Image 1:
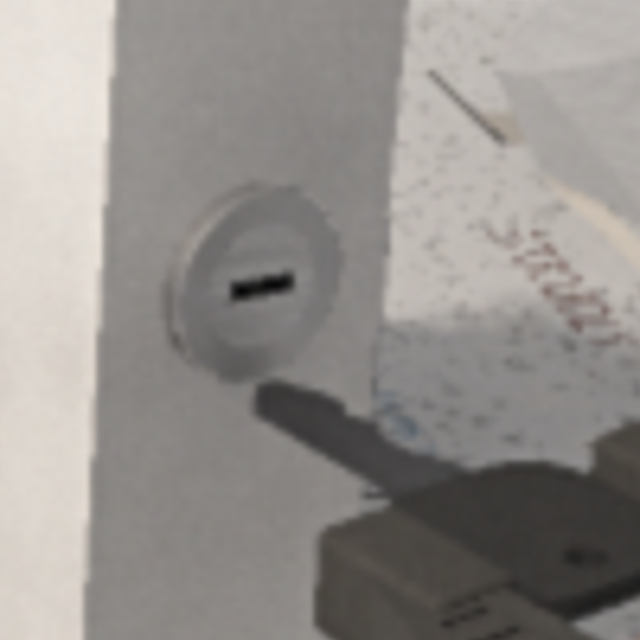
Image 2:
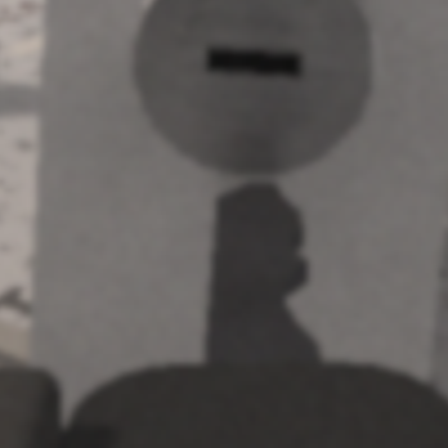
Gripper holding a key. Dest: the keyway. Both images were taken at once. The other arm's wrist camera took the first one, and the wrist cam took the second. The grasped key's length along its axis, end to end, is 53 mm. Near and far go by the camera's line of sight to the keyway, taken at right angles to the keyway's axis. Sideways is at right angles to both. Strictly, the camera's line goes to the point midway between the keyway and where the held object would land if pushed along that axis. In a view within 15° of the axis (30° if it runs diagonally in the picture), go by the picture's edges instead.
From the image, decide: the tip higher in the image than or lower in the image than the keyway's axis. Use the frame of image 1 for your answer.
Lower
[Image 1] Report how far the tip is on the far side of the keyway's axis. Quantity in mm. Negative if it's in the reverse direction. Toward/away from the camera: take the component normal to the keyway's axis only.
7.6
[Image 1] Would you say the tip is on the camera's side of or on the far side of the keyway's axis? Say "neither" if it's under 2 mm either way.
Far side
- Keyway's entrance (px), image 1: (261, 287)
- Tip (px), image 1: (266, 388)
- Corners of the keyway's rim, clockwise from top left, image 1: (229, 282), (294, 270), (293, 291), (228, 303)
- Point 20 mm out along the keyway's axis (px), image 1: (382, 349)
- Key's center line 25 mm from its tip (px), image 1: (417, 474)
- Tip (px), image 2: (262, 191)
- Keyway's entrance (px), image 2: (254, 62)
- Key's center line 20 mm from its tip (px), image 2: (263, 306)
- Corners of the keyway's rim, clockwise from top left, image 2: (206, 46), (303, 52), (301, 78), (204, 71)
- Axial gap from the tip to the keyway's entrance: 0.1 mm
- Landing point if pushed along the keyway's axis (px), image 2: (262, 190)
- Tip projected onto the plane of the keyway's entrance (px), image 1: (265, 387)
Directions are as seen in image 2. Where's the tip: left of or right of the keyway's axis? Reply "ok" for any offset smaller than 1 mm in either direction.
ok
